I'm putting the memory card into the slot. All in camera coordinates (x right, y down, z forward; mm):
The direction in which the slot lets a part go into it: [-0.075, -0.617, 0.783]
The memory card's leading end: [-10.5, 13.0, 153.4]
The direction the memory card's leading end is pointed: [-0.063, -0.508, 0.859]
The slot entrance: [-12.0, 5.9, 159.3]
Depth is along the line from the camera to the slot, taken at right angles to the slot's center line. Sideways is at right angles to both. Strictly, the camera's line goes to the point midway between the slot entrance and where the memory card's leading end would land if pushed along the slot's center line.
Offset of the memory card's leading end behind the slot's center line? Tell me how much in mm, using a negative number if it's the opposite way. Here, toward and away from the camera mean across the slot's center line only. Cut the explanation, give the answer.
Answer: 2.0

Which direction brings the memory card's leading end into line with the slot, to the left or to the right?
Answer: left

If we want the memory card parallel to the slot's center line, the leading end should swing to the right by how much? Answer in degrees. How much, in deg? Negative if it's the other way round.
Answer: -0.8

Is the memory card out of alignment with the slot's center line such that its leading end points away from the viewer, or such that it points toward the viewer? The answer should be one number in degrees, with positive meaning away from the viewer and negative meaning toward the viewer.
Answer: 7.6
